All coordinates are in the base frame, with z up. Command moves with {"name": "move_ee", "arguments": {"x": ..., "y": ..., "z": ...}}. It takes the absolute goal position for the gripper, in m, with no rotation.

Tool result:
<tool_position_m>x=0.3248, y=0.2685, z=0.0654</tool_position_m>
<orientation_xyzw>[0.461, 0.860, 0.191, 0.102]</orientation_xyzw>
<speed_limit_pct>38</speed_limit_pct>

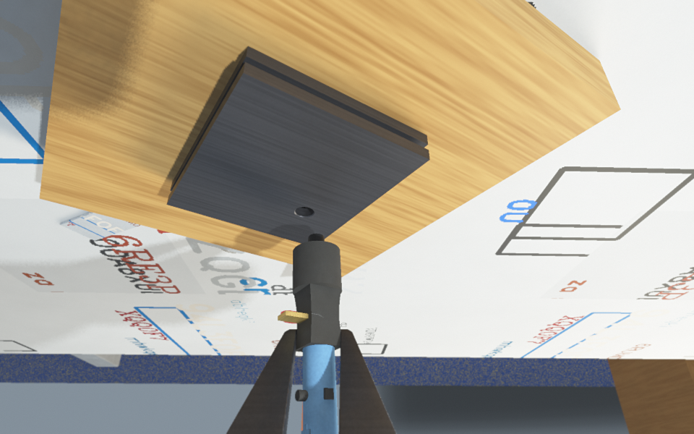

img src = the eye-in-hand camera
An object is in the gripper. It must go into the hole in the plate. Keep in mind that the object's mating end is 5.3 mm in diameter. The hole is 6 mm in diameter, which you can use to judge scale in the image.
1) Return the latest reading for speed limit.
38%
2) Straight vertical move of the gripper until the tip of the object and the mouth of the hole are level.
{"name": "move_ee", "arguments": {"x": 0.3248, "y": 0.2685, "z": 0.0587}}
